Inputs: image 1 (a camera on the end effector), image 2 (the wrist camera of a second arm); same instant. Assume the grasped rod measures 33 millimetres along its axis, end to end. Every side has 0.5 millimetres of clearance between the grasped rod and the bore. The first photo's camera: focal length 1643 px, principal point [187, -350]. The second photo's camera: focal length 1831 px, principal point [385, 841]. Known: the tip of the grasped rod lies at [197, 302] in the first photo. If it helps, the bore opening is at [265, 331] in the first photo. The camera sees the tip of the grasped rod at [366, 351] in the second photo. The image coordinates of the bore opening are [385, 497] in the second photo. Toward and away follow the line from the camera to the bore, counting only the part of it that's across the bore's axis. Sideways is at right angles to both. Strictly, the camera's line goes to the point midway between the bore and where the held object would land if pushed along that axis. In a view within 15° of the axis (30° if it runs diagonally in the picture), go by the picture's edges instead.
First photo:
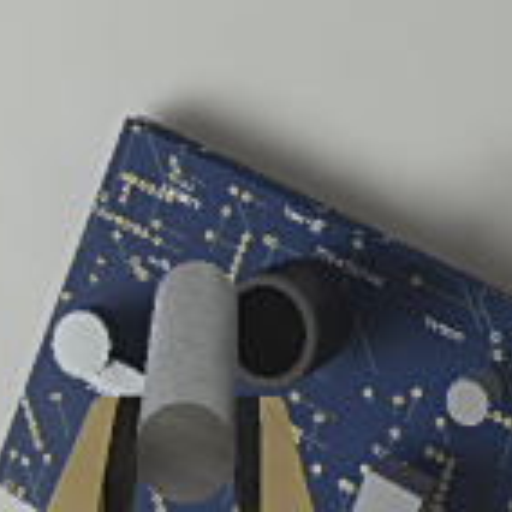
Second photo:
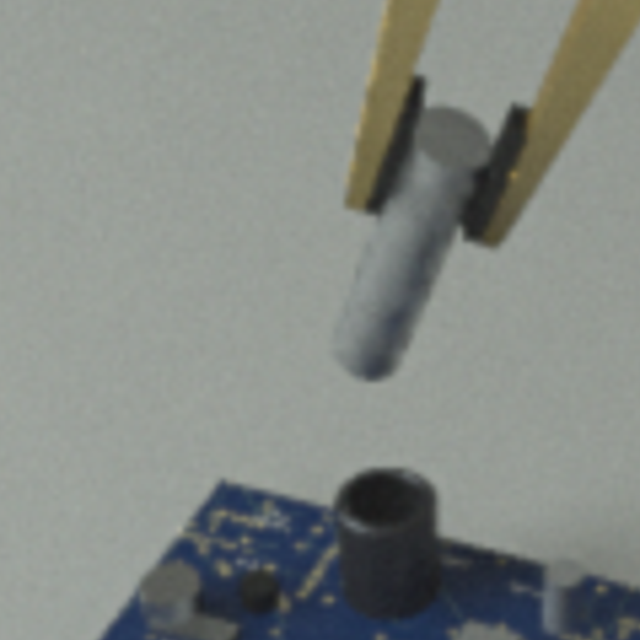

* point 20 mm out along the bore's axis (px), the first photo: [202, 363]
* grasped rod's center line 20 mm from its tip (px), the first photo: [190, 386]
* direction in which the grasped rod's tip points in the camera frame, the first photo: [0.04, 0.01, 1.00]
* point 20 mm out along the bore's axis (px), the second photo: [377, 358]
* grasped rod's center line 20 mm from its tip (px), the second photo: [415, 228]
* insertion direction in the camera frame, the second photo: [0.04, 0.64, 0.77]
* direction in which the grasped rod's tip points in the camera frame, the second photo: [-0.27, 0.42, 0.87]
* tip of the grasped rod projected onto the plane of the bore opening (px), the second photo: [373, 469]
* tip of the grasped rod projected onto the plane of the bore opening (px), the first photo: [250, 280]
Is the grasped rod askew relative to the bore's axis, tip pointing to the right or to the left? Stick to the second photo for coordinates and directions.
left
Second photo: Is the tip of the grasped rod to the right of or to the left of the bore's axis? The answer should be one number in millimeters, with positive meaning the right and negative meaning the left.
-1.3
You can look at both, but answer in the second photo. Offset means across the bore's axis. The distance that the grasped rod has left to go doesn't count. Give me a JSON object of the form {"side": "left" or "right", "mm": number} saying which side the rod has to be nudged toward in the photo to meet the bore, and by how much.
{"side": "right", "mm": 1.3}
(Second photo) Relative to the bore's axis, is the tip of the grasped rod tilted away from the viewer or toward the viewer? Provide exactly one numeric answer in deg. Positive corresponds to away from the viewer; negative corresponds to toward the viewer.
15
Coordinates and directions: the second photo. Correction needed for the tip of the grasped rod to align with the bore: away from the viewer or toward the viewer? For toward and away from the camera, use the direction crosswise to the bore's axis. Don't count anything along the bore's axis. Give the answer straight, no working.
toward
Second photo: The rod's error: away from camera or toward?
Away from the camera.
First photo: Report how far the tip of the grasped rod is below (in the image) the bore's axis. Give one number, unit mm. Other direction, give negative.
-5.6
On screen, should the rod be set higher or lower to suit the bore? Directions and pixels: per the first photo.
lower
